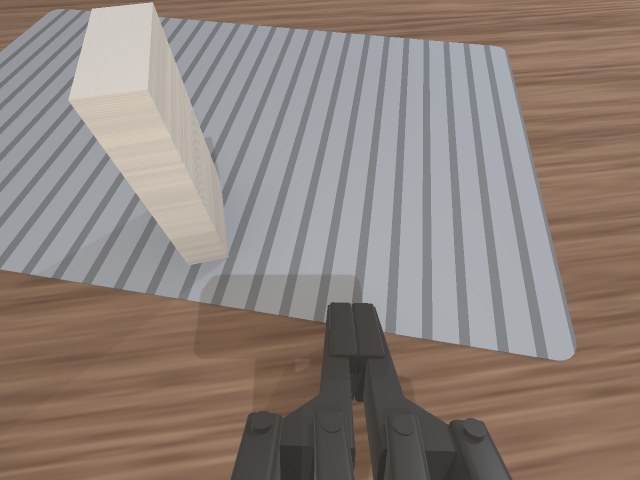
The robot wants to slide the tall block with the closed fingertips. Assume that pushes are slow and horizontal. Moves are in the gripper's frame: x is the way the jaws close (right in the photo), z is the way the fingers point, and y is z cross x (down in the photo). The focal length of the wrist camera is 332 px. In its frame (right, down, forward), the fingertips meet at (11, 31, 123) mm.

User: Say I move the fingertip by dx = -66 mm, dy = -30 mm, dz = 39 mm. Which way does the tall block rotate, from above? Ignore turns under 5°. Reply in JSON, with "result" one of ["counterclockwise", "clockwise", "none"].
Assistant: {"result": "clockwise"}
